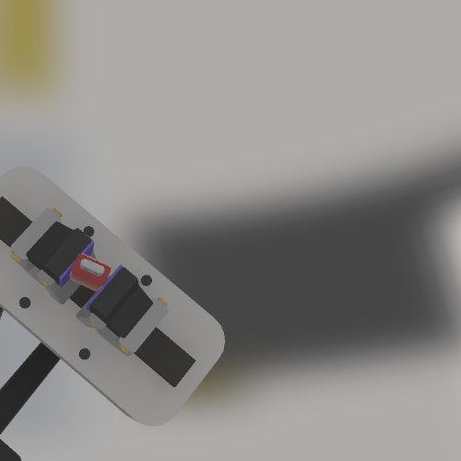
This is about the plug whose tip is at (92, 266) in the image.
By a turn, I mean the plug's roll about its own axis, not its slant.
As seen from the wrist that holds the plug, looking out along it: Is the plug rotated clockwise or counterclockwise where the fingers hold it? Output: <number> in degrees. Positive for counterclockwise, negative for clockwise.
-16
